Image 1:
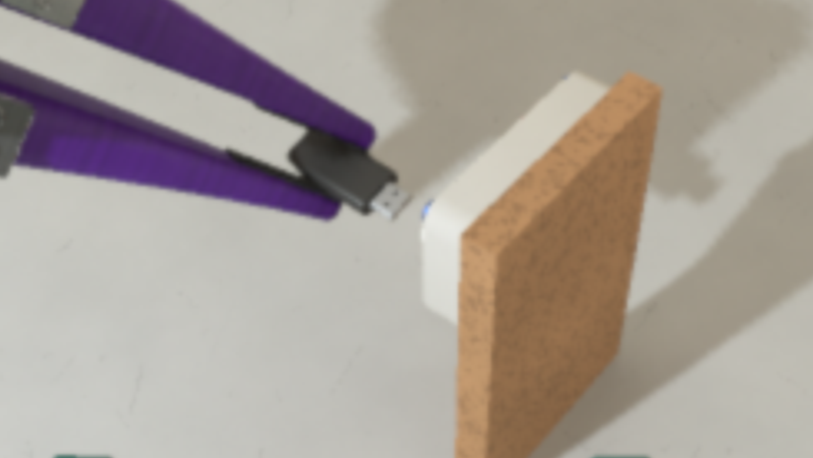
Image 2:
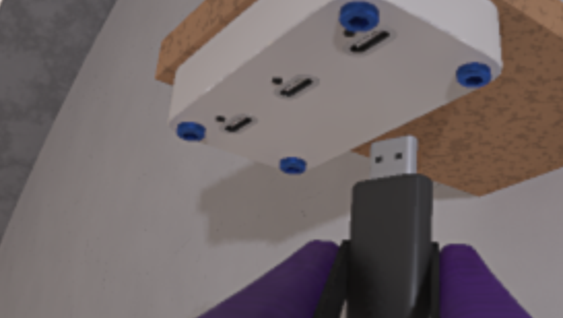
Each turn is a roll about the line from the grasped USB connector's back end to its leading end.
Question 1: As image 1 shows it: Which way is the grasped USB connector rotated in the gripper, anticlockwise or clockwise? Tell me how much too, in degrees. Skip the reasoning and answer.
Clockwise, 29°
